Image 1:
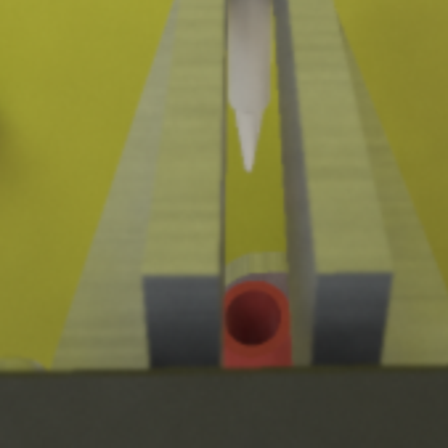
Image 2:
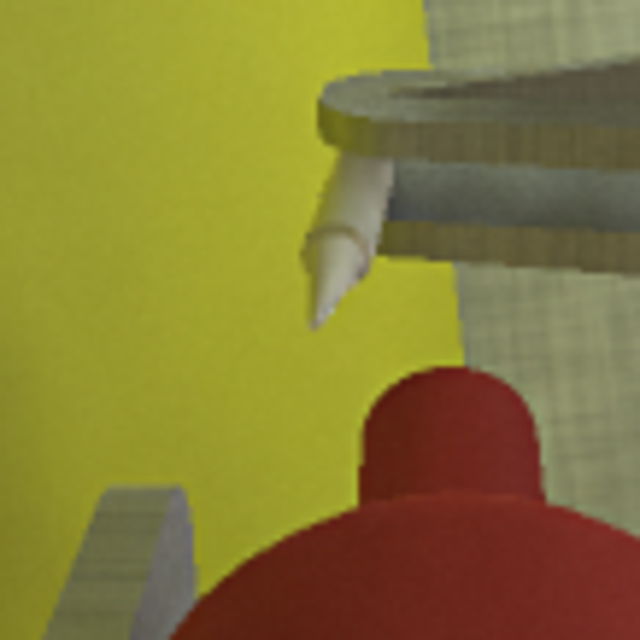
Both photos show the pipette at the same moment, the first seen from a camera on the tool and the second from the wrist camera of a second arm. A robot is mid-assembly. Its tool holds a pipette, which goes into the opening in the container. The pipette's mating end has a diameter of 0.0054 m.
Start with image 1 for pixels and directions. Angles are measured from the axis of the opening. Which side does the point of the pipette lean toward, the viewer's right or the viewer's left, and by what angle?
The viewer's left, 4.3°
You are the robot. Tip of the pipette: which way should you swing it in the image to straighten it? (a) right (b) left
a
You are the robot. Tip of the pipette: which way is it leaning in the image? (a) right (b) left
b
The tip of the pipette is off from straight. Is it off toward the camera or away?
away
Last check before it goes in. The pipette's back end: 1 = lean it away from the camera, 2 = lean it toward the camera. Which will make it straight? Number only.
1
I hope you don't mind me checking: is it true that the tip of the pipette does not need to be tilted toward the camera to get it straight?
No
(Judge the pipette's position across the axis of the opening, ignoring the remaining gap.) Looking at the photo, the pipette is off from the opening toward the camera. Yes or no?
No
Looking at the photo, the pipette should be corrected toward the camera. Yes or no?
Yes
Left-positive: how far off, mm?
-1.9 mm
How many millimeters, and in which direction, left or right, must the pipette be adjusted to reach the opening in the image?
1.9 mm, left
